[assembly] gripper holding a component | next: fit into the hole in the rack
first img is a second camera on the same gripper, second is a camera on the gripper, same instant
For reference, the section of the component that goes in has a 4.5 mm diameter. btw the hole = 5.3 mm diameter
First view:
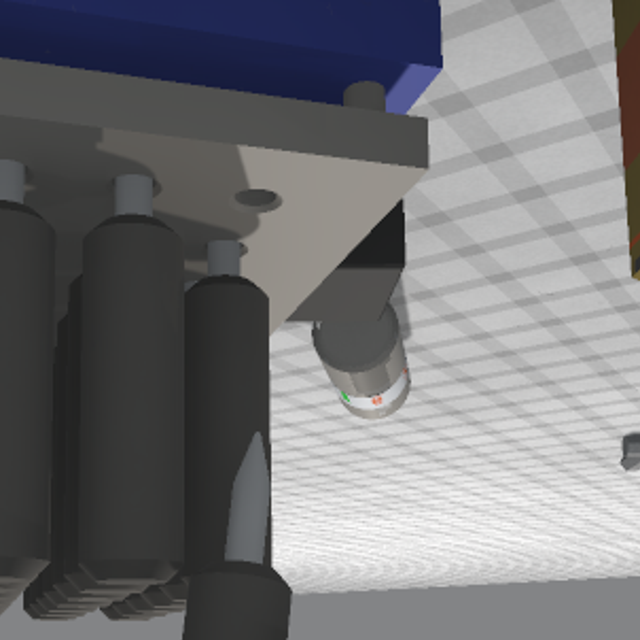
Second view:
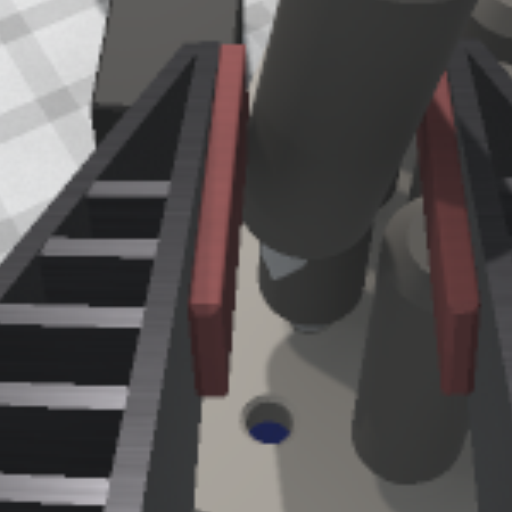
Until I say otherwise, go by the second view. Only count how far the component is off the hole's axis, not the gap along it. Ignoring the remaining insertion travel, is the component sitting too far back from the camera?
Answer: Yes.
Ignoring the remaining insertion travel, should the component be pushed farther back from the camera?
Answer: No.
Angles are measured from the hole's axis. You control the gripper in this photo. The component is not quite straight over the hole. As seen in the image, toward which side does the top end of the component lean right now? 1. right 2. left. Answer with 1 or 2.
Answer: 1
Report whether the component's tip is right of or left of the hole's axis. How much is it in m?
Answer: 0.0000 m
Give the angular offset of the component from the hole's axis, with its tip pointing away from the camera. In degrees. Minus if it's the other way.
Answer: +8
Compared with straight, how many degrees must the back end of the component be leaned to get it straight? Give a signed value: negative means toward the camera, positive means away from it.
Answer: +8°
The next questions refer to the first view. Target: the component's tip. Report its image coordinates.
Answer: (257, 433)
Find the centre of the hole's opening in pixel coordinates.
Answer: (255, 201)
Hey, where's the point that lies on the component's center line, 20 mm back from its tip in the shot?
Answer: (239, 593)
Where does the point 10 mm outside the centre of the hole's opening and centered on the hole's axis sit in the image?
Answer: (256, 278)
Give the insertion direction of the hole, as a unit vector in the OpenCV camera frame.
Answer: [-0.01, -0.99, 0.15]
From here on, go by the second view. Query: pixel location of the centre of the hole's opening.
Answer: (269, 420)
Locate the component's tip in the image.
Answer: (275, 276)
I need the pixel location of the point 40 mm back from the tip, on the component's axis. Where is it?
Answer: (351, 65)
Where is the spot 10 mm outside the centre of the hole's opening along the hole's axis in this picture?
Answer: (271, 383)
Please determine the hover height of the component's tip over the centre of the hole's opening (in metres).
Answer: 0.0286 m
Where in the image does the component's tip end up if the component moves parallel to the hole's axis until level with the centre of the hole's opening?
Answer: (270, 399)
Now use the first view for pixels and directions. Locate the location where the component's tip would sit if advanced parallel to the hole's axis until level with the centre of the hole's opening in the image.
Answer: (255, 211)
